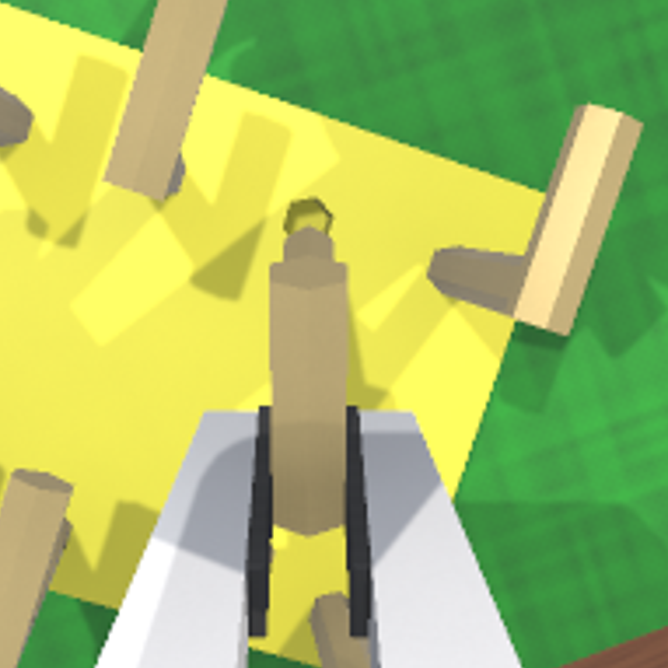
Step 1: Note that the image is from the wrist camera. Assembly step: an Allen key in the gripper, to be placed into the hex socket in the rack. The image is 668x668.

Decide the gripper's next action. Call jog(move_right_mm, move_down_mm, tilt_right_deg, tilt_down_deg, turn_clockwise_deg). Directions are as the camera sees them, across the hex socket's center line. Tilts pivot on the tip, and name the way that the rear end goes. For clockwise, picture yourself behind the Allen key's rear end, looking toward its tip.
jog(1.8, -4.6, 5, -19, 19)
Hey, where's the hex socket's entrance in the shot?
[308, 222]
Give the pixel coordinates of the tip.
[308, 250]
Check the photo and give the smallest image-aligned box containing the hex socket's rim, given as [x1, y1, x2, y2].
[283, 197, 333, 247]
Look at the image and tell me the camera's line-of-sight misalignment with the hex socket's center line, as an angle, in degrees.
5
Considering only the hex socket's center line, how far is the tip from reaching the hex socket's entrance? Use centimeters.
Unclear when looking along the axis: probably 1.5 to 3.8 cm. A look from the side would settle it.
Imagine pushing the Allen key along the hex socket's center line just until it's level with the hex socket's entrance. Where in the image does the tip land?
[298, 246]
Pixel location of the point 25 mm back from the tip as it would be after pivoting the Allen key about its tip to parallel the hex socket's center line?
[323, 255]
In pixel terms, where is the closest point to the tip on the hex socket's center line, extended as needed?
[319, 223]
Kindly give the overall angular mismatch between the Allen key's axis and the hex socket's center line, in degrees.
20
